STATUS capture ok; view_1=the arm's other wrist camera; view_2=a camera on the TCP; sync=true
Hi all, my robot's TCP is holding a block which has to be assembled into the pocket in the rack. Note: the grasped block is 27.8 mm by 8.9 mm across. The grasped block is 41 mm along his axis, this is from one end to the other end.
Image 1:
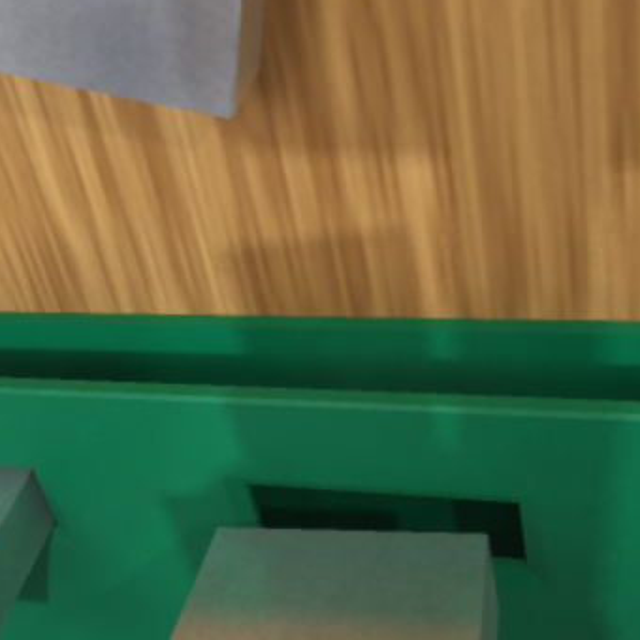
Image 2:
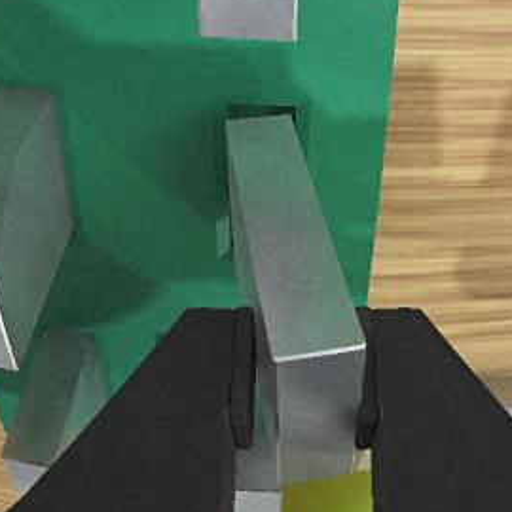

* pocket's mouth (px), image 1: (382, 532)
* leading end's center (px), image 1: (355, 564)
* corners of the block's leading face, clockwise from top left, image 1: (218, 525), (487, 531), (498, 606), (235, 594)
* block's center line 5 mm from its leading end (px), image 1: (346, 603)
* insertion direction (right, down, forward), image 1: [0.24, -0.49, 0.84]
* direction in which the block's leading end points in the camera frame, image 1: [0.24, -0.31, 0.92]
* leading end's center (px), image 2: (260, 191)
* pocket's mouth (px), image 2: (260, 186)
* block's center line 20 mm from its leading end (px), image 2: (283, 290)
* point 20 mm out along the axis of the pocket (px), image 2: (253, 277)
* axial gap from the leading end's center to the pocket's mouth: 4.0 mm
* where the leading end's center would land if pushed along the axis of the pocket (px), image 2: (261, 175)
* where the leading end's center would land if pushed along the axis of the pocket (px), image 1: (361, 530)

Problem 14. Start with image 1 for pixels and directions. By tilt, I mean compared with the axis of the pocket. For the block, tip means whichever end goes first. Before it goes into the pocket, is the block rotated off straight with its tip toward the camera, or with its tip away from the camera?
It's rotated with its tip away from the camera.

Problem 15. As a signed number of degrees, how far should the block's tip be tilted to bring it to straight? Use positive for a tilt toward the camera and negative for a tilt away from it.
+11°

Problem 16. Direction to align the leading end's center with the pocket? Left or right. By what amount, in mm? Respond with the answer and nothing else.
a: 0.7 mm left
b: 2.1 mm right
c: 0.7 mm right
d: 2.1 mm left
b

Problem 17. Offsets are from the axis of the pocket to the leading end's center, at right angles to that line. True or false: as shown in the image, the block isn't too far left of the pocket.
False

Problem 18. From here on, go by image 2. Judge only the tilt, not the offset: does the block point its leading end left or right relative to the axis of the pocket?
left
